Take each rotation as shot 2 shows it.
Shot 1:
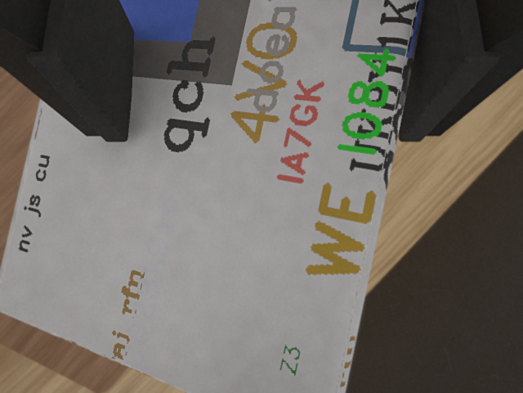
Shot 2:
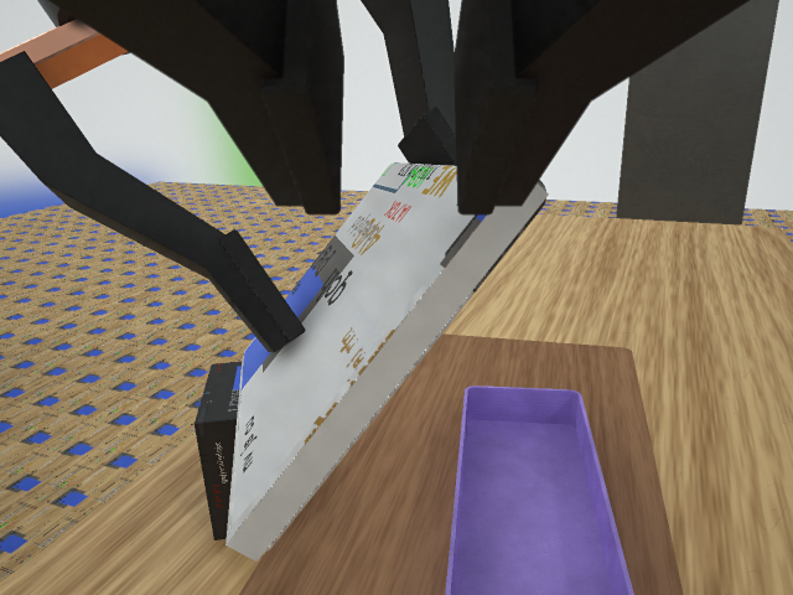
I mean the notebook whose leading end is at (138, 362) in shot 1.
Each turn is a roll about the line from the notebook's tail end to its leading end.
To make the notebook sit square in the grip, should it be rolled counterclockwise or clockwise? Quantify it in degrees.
Clockwise, 21.4°
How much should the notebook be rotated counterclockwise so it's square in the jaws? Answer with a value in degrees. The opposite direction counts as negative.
-21.4
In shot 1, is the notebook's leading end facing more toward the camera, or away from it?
Away
